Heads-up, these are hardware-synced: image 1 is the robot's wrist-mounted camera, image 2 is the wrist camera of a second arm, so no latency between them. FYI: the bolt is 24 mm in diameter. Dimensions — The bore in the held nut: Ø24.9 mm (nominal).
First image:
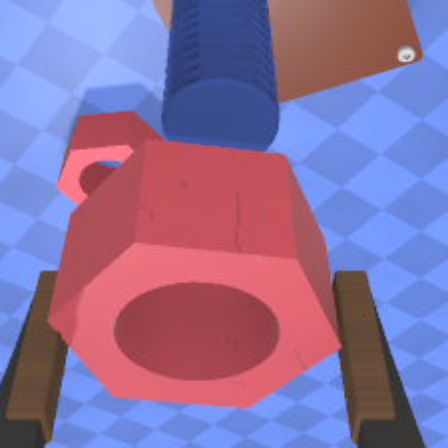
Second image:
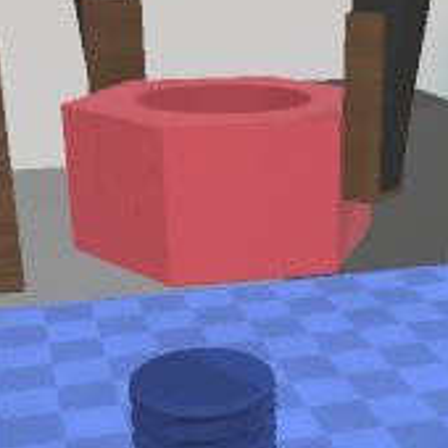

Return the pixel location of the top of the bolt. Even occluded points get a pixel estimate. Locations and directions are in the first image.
[220, 126]
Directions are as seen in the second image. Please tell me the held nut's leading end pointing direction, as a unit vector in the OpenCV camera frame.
[0.00, 0.92, 0.40]
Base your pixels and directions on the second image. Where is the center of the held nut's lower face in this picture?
[227, 238]
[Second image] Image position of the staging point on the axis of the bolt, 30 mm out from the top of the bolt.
[195, 188]
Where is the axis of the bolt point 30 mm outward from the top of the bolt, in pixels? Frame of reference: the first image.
[221, 252]
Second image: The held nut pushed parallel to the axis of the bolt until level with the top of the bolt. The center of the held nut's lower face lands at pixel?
[230, 376]
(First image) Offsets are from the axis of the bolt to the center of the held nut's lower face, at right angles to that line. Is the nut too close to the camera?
No.
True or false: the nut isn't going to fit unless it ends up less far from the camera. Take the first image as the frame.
True
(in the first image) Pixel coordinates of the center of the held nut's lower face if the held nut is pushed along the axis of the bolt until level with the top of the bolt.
[202, 136]
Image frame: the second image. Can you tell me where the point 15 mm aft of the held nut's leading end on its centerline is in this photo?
[224, 136]
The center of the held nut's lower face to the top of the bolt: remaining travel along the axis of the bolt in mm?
22.6 mm
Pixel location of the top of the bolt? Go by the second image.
[202, 375]
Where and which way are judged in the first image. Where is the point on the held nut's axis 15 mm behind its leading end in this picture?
[197, 302]
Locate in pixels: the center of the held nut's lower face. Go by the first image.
[199, 226]
